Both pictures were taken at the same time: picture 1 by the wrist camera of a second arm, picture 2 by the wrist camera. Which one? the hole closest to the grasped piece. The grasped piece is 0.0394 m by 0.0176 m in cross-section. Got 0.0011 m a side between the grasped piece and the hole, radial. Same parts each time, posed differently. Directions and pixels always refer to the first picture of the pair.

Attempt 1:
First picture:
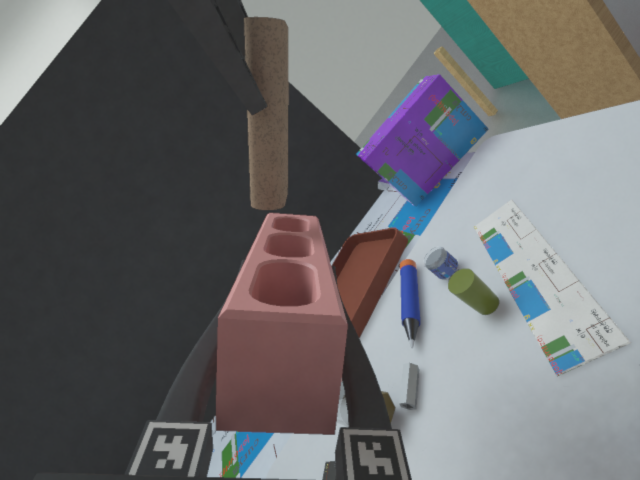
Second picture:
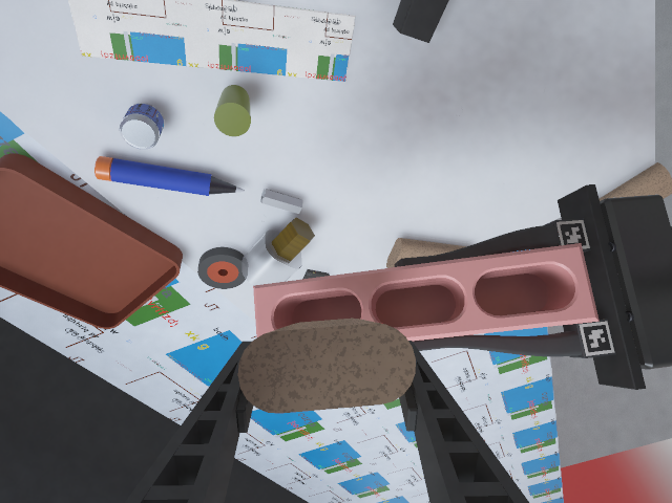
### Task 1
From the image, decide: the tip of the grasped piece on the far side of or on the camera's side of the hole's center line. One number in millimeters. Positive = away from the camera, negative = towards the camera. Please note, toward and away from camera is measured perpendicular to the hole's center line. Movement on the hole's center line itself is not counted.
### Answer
-6

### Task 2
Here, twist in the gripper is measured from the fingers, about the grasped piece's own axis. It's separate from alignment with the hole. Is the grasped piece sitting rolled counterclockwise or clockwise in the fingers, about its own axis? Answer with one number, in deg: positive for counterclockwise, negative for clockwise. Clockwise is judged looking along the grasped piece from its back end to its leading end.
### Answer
4

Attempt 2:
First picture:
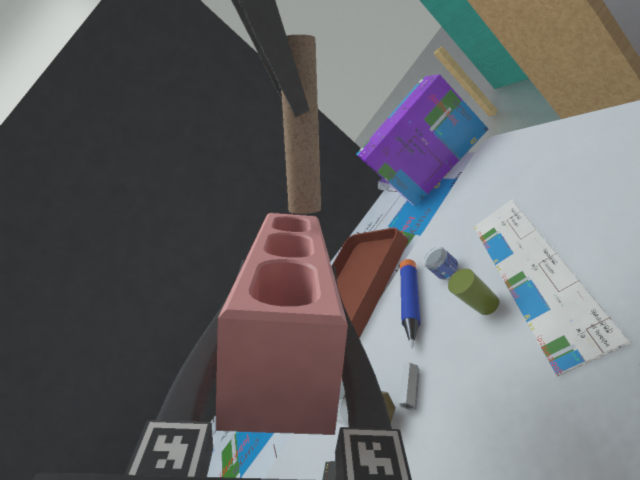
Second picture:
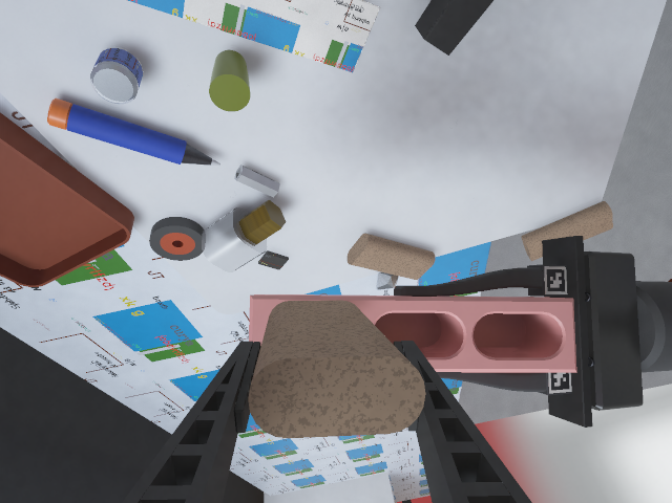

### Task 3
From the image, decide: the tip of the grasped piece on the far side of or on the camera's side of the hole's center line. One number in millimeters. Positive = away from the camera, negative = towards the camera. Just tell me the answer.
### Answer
0

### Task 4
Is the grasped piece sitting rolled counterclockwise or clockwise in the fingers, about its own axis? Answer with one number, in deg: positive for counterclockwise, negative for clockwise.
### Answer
0
